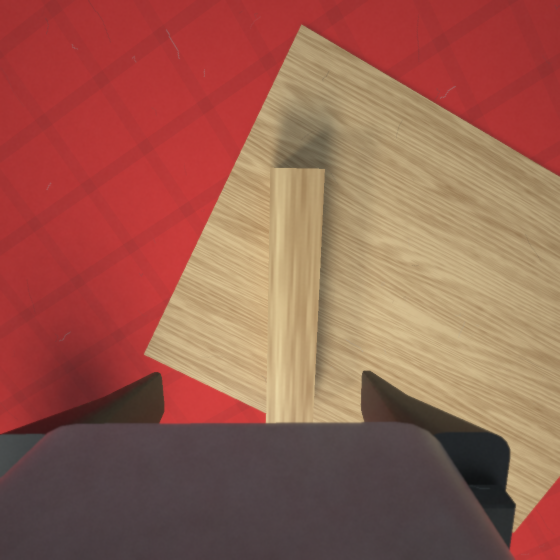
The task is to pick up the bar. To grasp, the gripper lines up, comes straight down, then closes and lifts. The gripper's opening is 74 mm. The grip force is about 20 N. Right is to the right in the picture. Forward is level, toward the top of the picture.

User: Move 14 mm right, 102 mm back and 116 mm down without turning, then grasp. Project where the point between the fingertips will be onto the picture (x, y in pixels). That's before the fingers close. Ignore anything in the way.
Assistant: [292, 436]

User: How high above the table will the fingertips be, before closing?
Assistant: 10 mm

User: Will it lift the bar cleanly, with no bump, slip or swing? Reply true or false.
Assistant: false

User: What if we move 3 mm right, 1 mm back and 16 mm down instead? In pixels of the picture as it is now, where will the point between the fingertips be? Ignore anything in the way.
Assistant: [271, 374]

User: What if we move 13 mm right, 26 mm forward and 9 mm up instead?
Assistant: [297, 333]
